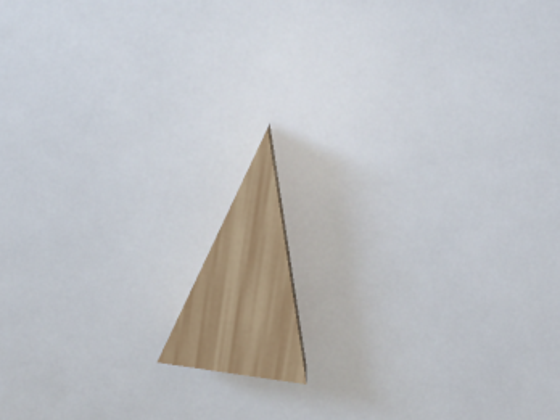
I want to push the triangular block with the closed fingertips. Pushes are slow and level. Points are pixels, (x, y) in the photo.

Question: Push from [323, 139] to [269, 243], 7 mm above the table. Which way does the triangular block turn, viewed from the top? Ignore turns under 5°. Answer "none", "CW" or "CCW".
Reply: CCW
